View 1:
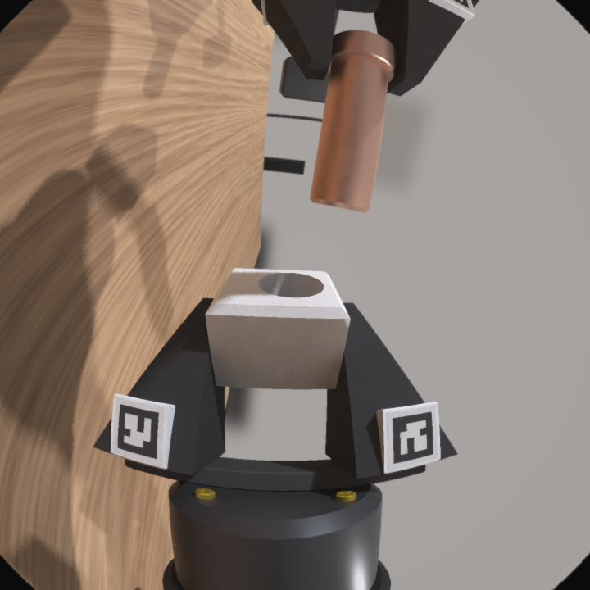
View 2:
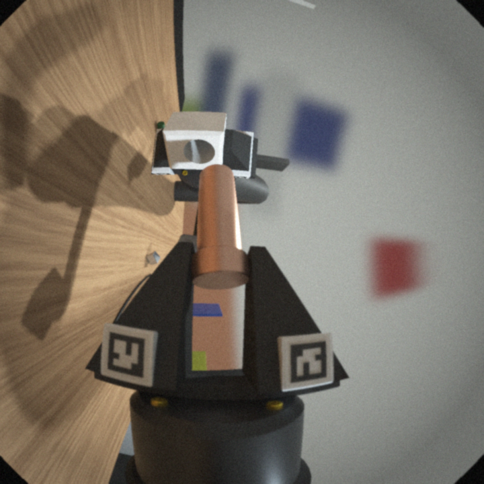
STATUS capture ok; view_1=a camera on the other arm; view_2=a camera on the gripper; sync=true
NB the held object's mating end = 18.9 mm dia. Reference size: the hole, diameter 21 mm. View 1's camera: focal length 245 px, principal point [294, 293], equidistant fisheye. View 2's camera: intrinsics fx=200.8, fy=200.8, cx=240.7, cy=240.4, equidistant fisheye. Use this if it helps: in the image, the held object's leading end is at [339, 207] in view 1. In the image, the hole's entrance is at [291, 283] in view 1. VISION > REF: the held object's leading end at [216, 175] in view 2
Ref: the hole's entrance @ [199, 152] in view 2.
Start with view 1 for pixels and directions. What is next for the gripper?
Swing the held object's back end 5° left and 4° toward the camera, pivoting on its leading end. Move the held object 12.9 mm left and 5.2 mm toward the camera. Then slide it straight in.

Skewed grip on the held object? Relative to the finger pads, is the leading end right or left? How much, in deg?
6° left
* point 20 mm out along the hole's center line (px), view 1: [295, 220]
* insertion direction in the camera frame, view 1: [-0.06, 0.91, 0.41]
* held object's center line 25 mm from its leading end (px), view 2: [217, 210]
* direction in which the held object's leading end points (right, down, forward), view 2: [-0.09, -0.87, 0.48]
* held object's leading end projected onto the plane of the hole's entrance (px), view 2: [220, 149]
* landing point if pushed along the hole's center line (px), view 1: [331, 281]

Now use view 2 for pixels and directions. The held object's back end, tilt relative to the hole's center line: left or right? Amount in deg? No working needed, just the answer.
5° right

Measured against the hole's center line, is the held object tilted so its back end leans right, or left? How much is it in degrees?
5° right

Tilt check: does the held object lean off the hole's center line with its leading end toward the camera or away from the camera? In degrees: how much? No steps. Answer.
4° away
